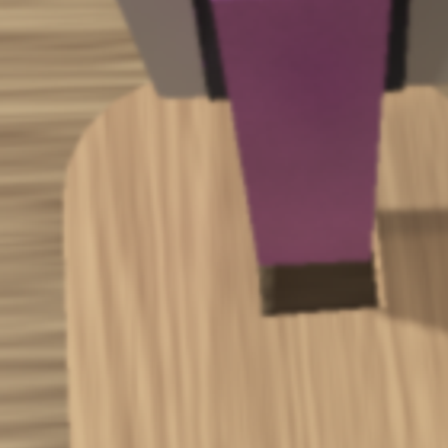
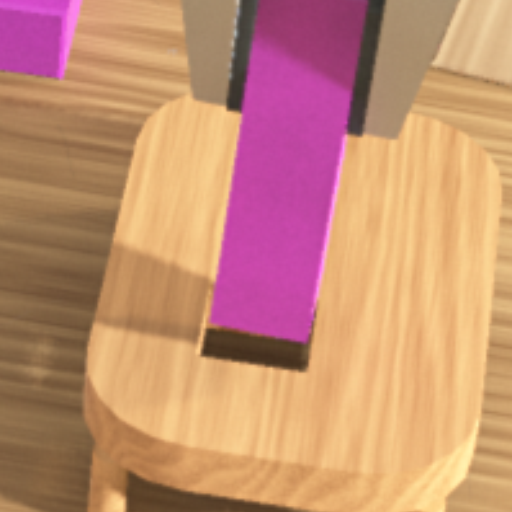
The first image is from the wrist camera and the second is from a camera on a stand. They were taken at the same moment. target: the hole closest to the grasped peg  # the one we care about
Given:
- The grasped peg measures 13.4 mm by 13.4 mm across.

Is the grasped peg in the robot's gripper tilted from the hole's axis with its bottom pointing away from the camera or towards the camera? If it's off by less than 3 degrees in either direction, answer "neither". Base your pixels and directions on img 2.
neither

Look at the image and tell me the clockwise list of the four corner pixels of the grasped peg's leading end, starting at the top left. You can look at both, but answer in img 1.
(260, 169), (359, 164), (365, 256), (263, 261)

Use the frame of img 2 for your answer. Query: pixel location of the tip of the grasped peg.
(265, 303)

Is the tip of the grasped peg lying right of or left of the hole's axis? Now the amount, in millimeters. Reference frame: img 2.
0.6 mm right

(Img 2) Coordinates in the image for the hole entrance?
(257, 328)

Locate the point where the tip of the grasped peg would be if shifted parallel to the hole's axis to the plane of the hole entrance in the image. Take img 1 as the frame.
(311, 231)

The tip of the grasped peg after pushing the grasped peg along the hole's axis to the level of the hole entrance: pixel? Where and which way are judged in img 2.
(260, 342)

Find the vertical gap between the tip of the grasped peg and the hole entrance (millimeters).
7.0

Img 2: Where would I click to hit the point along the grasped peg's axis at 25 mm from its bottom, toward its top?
(288, 164)

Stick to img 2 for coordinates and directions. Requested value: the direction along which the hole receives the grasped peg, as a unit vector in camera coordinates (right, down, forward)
[-0.07, 0.80, 0.59]

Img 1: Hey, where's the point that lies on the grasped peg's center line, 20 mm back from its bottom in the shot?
(308, 139)

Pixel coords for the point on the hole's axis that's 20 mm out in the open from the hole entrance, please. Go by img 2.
(272, 215)

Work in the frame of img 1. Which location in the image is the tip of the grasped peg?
(312, 212)

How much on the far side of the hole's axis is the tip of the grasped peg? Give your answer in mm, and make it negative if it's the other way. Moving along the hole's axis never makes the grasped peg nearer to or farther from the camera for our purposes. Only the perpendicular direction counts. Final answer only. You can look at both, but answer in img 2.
-2.9

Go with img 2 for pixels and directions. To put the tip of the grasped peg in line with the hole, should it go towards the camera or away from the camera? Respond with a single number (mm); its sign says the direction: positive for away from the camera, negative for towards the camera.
2.9

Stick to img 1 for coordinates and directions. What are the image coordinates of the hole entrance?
(318, 253)

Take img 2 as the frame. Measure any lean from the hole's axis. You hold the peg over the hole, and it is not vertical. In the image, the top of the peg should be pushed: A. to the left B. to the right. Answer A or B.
A

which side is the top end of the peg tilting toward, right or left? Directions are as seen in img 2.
right
